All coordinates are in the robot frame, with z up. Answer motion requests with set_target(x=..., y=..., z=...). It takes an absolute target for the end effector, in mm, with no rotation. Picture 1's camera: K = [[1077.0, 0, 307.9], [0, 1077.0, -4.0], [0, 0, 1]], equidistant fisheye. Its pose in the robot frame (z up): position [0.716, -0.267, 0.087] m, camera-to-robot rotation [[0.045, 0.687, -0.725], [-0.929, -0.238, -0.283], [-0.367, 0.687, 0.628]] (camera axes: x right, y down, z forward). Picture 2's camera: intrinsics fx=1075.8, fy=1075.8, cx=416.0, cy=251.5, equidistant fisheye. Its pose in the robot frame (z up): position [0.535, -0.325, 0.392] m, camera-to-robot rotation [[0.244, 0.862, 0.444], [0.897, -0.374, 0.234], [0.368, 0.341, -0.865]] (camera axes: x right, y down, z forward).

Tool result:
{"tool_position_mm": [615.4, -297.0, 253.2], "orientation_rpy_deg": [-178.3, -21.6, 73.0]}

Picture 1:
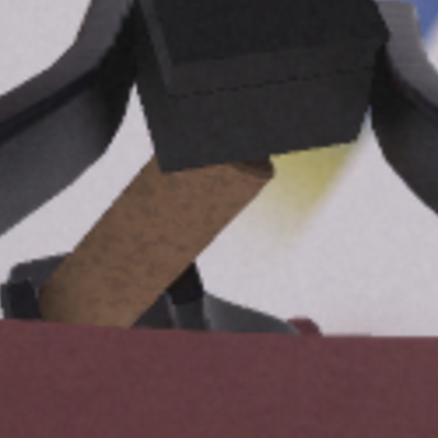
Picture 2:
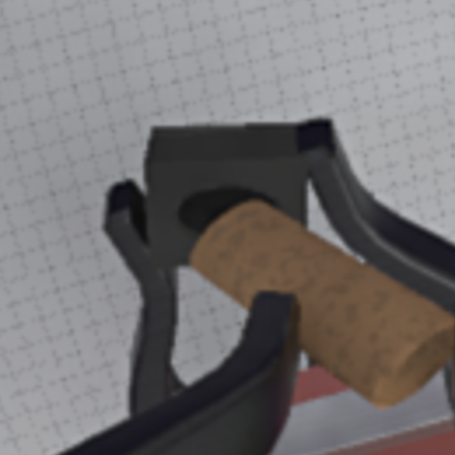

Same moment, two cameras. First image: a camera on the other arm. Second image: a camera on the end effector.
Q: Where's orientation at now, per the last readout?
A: [-178.3, -21.6, 73.0]

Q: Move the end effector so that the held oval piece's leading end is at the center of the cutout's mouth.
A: set_target(x=615.8, y=-294.8, z=242.9)
